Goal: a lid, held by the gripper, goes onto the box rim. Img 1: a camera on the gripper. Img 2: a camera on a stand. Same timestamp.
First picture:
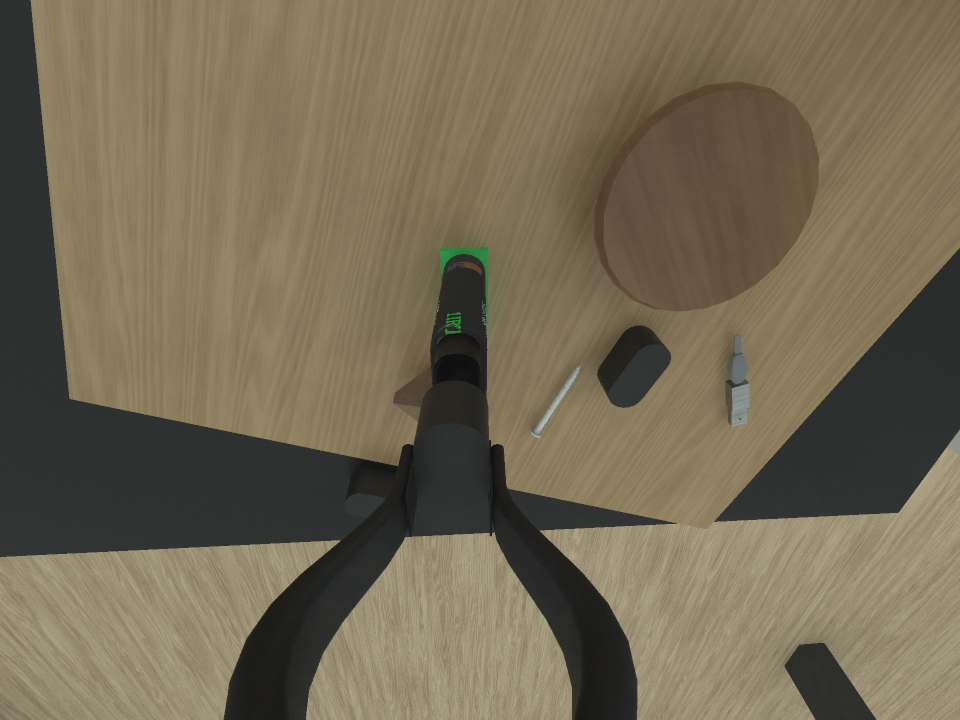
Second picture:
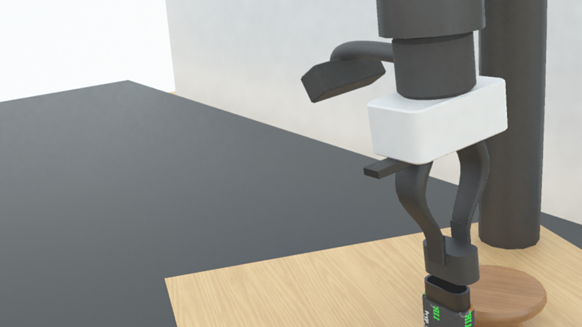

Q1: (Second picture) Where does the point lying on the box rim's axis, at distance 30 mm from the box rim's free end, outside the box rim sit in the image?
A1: (444, 248)

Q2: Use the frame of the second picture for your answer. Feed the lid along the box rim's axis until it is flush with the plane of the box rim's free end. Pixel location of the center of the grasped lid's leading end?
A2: (452, 287)

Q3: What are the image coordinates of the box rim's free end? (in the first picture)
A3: (457, 400)

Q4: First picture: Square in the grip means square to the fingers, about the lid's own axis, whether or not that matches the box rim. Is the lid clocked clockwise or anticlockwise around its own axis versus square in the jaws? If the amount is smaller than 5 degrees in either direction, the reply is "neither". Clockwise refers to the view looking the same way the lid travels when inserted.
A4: neither

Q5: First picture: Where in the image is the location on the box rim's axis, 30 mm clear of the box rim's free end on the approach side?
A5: (453, 459)

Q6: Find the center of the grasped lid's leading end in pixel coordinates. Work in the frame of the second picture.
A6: (452, 273)

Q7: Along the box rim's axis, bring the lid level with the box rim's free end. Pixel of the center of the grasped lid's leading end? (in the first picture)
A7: (457, 414)

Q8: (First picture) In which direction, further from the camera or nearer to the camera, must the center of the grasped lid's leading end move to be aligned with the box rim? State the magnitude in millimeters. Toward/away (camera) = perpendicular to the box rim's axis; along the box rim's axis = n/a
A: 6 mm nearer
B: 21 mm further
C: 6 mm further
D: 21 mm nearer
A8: A

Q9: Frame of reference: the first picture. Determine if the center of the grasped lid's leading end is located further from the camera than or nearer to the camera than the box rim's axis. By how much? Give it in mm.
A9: 6 mm further

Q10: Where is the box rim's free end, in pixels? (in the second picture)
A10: (446, 283)

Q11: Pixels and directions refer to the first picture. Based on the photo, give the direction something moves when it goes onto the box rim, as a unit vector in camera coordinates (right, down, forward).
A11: [0.00, -0.53, 0.85]

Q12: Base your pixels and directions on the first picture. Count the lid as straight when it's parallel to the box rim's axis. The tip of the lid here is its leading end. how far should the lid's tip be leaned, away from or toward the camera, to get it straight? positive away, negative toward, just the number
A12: -2°

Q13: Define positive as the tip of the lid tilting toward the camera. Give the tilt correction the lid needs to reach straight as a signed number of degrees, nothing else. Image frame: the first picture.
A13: 2

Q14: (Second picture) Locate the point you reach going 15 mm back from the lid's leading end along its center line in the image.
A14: (450, 255)

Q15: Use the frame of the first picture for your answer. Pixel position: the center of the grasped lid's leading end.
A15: (455, 435)

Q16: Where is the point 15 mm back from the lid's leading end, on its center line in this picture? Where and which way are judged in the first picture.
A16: (453, 465)
